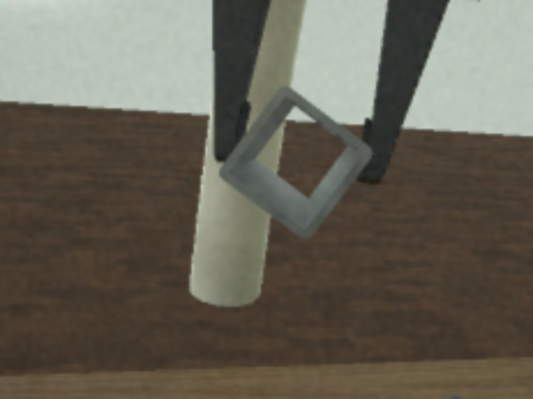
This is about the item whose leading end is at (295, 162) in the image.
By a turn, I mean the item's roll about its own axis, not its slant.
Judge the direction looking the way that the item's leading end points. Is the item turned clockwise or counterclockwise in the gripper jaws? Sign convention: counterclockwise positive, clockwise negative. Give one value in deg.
29

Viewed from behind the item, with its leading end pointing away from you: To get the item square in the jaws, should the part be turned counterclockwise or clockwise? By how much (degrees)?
29 degrees clockwise
